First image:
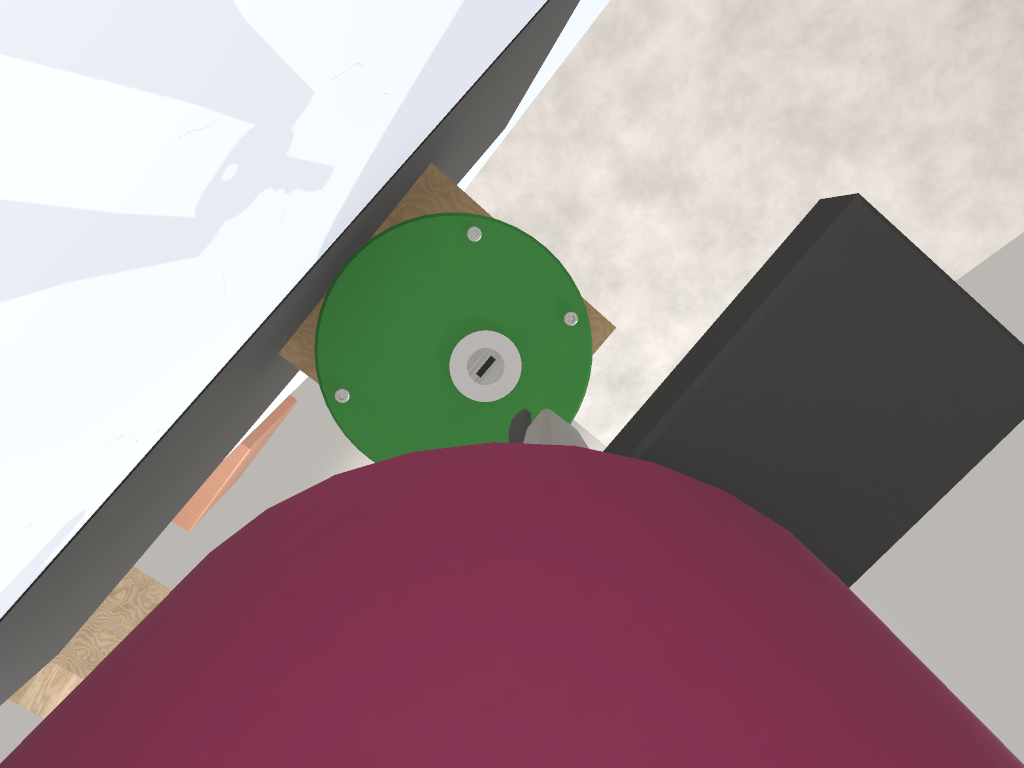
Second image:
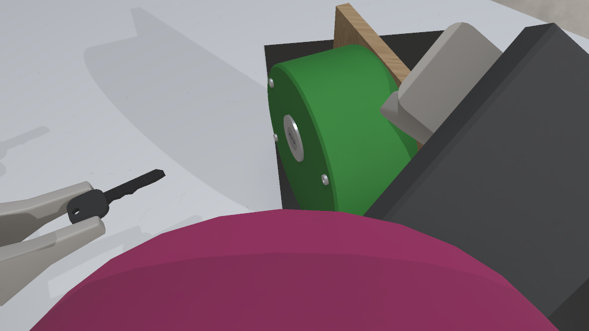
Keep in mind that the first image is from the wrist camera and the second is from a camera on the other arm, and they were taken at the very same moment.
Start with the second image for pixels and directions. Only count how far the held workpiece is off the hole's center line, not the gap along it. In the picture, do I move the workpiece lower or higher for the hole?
Move it lower in the picture.
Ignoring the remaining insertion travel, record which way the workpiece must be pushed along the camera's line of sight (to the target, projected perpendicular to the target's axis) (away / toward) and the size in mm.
Away, 2.9 mm
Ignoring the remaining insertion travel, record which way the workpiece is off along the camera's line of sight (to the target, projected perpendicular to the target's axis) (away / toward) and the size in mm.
Toward, 2.9 mm
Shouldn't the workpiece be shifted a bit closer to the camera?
No
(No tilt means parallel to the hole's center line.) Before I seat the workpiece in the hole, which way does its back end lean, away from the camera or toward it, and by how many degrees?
Toward the camera, by 5 degrees.
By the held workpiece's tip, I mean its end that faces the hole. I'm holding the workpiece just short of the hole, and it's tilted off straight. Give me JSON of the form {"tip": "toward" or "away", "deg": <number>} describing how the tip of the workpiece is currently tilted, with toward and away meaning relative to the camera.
{"tip": "away", "deg": 5}
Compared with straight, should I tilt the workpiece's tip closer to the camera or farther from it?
Closer to the camera.
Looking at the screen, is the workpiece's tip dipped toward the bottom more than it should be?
No
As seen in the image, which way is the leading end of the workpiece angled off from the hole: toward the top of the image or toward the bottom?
top
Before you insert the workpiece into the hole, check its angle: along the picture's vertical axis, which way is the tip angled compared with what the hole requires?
Up
